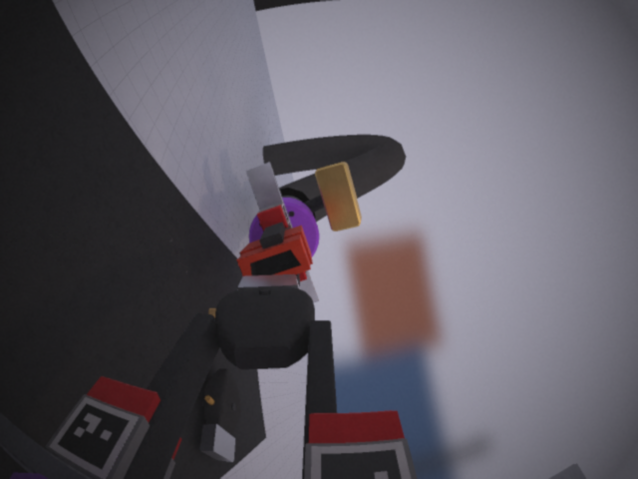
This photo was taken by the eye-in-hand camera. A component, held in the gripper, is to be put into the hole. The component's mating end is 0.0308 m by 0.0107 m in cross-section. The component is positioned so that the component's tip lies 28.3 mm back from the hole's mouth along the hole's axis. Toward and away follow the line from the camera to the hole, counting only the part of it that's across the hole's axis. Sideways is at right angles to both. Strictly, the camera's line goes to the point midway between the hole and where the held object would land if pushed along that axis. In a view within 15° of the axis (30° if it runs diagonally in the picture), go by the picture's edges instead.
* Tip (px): (269, 285)
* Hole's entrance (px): (273, 265)
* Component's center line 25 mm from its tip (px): (267, 304)
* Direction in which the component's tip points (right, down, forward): [-0.14, -0.14, 0.98]
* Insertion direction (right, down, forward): [-0.06, -0.17, 0.98]
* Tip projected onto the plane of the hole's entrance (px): (275, 269)
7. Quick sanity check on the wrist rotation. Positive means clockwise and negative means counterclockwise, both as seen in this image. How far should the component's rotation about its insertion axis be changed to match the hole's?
-17°
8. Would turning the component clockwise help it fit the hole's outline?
No.
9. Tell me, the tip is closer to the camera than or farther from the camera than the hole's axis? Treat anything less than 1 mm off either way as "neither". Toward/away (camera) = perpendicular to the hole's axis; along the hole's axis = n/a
Farther
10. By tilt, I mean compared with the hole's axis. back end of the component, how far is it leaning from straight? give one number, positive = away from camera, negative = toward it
-3°
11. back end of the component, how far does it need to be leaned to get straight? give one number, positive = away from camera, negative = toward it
+3°
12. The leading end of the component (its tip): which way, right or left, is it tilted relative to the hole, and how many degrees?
Left, 3°
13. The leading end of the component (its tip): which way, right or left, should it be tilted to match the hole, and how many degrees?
Right, 3°
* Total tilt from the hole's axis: 4°
